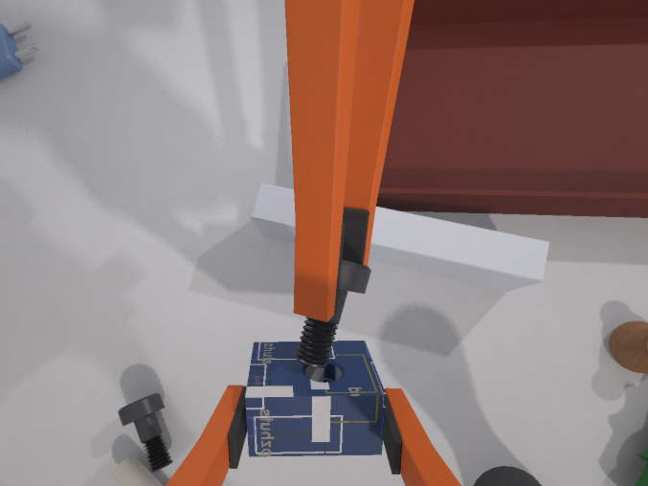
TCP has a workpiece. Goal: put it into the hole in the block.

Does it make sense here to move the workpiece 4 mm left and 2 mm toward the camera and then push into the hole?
Not yet. That move goes the wrong way. Swing the workpiece's back end 14 degrees left and 15 degrees toward the camera, pivoting on its tip. Move the workpiece 4 mm right and 2 mm toward the camera. Then guide it straight in.
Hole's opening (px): (323, 370)
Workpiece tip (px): (310, 361)
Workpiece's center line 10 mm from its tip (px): (318, 334)
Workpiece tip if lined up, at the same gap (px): (323, 364)
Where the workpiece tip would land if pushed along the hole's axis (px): (310, 366)
